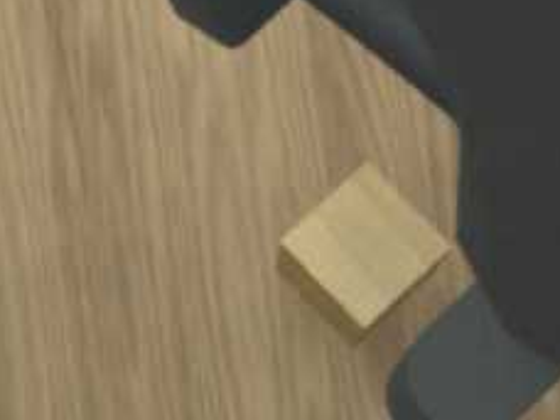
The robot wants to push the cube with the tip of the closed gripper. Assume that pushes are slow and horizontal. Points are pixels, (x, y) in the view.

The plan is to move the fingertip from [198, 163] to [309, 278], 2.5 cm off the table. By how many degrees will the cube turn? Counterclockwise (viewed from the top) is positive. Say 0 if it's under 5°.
25
